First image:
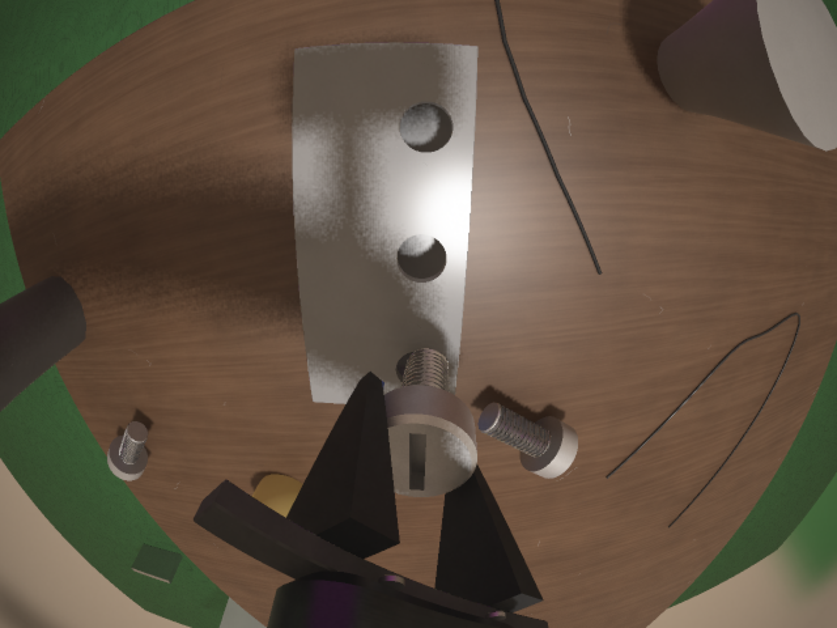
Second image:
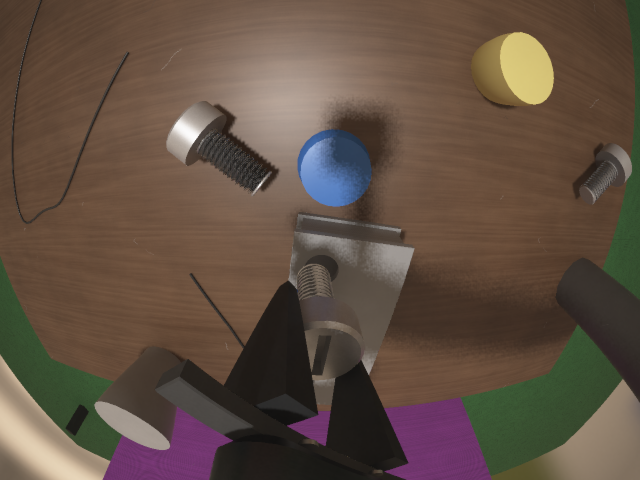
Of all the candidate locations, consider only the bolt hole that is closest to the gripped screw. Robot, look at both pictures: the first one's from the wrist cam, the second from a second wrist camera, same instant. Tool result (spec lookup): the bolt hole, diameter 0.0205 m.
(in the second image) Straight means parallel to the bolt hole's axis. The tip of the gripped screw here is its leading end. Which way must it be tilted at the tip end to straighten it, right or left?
right

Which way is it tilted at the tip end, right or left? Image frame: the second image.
left

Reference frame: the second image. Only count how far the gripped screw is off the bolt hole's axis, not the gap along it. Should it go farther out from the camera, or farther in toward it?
Farther in toward the camera, 3.3 mm.

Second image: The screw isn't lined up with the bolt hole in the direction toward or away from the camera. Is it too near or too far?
Too far

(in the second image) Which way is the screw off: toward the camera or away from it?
Away from the camera, 3.3 mm.

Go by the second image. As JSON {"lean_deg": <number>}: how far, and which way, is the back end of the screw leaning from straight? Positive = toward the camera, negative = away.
{"lean_deg": -2}

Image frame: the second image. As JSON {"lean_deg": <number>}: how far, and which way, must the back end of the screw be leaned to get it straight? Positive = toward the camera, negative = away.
{"lean_deg": 2}

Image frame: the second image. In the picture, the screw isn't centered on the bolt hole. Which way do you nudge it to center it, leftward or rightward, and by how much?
Rightward, 4.7 mm

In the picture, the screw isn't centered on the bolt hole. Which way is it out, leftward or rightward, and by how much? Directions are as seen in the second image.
Leftward, 4.7 mm

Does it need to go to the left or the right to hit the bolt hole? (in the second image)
right
